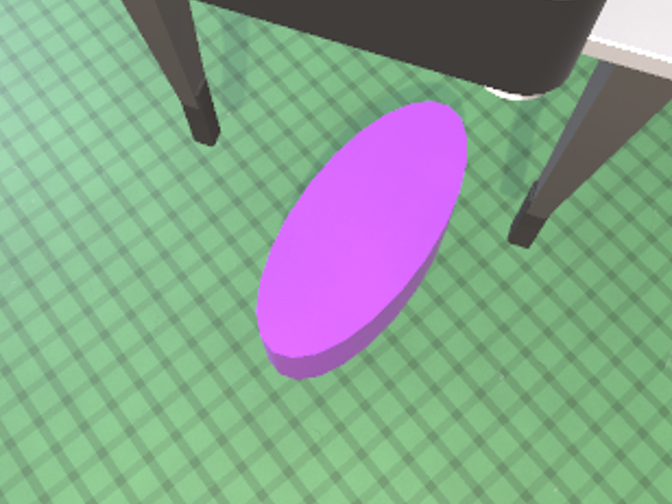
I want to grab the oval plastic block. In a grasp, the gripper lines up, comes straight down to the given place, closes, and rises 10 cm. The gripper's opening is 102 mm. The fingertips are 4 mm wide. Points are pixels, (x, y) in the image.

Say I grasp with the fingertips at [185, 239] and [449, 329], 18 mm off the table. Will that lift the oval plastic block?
Yes
